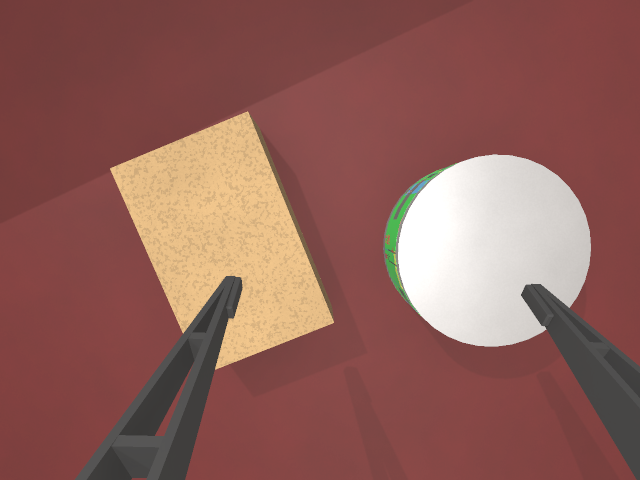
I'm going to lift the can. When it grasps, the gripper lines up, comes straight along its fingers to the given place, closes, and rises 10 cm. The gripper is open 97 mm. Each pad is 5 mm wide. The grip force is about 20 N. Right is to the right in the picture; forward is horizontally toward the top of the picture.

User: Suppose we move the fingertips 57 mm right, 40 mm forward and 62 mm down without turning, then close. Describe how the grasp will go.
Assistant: It's held firmly, and lifts cleanly.

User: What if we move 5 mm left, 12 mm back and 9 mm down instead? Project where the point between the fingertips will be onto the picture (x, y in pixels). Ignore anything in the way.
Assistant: [364, 310]

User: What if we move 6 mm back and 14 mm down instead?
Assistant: [375, 293]
